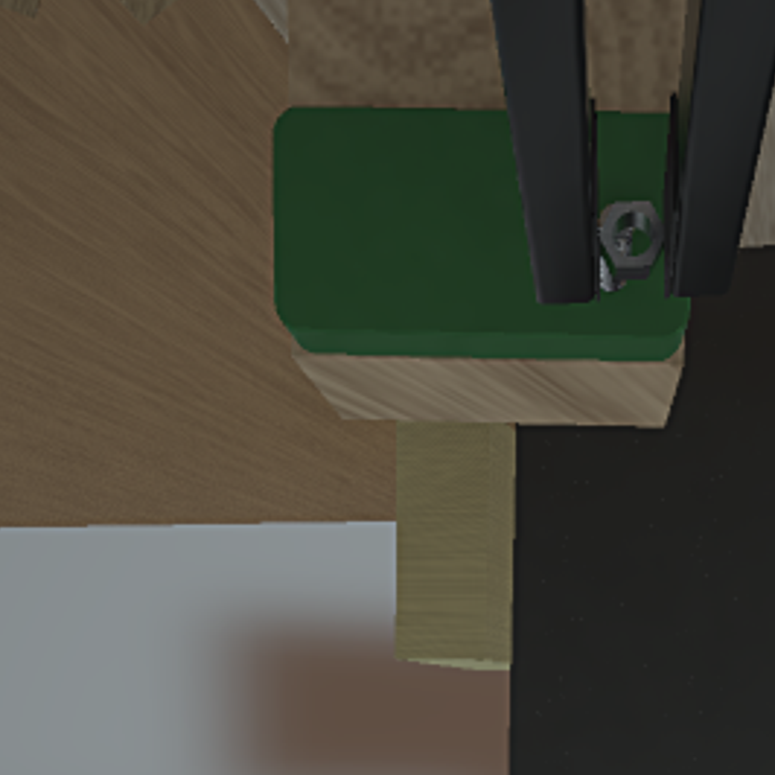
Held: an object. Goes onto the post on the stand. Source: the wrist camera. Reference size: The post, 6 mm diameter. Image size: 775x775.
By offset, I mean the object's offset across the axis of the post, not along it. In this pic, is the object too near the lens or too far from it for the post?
Too near

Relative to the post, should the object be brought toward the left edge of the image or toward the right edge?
It should be brought toward the left edge.
